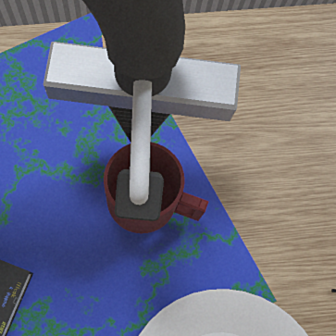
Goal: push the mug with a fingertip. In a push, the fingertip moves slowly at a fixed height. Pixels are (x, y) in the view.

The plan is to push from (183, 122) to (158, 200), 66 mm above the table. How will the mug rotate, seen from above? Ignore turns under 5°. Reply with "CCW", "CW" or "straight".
CW

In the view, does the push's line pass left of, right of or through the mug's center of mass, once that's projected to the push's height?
Right of it

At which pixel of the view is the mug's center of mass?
(147, 193)
